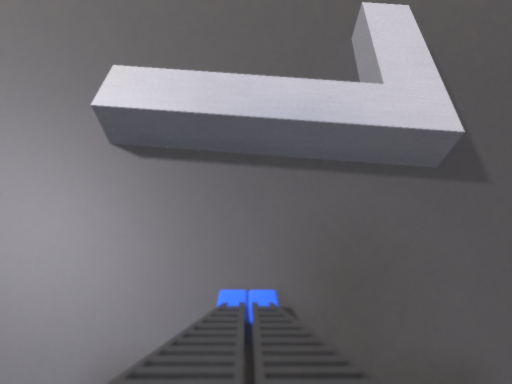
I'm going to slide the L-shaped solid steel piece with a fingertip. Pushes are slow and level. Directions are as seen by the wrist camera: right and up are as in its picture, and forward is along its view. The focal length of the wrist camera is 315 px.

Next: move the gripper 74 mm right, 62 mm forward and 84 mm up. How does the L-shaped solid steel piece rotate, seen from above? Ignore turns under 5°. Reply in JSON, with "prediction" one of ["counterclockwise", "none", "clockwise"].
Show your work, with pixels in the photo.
The push goes from (248, 300) to (389, 105).
In the photo, it goes mostly up.
The center of mass is at (319, 94). Projected to the push's height, it's at (316, 105).
The push's line passes right of the center of mass.
Pushing up, right of the center of mass, turns it counterclockwise.
Answer: {"prediction": "counterclockwise"}
